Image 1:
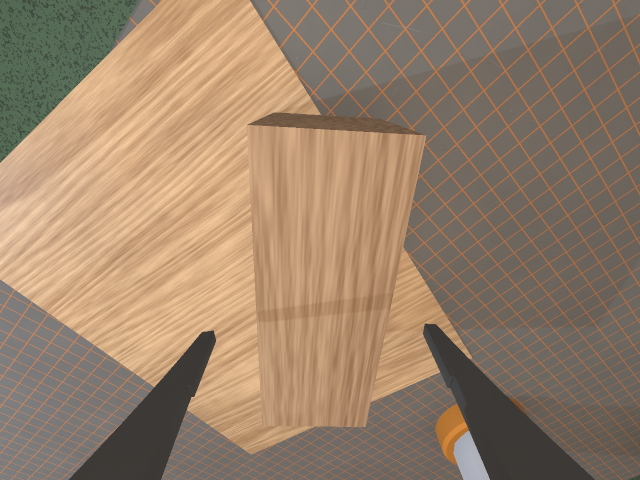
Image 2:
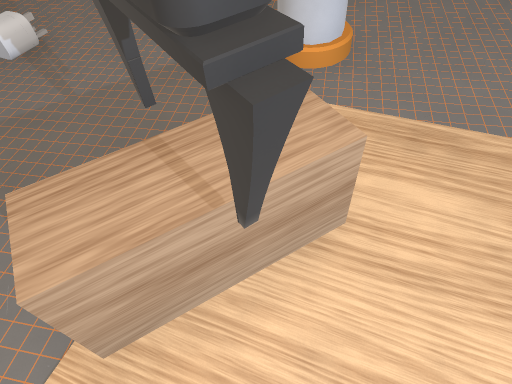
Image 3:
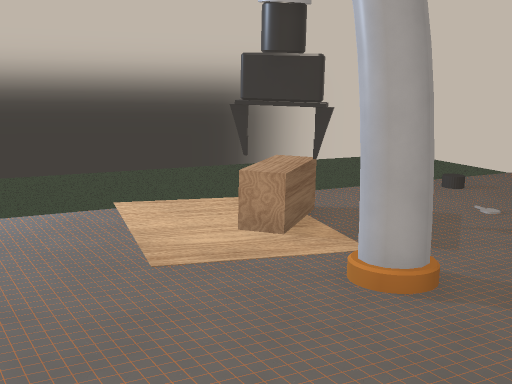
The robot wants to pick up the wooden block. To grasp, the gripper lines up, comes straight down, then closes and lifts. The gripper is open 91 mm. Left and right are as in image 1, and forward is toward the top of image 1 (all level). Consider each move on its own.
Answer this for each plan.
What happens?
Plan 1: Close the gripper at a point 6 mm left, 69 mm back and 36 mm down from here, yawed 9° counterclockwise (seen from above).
It swings in the fingers, since they grip too far from its center of mass.
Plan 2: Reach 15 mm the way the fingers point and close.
It's held firmly, and lifts cleanly.
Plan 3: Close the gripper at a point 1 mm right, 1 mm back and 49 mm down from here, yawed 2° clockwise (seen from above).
It's held firmly, and lifts cleanly.
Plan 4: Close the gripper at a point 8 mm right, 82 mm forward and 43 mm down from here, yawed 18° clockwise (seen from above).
It slips out as the fingers close.
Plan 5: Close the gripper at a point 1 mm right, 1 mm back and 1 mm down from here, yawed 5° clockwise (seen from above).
The fingers miss it, and close on air.
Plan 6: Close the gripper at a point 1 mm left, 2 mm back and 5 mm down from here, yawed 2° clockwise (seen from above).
The fingers miss it, and close on air.
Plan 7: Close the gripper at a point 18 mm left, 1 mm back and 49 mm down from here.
A finger hits the wooden block on the way in.
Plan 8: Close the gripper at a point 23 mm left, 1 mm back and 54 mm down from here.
A finger hits the wooden block on the way in.
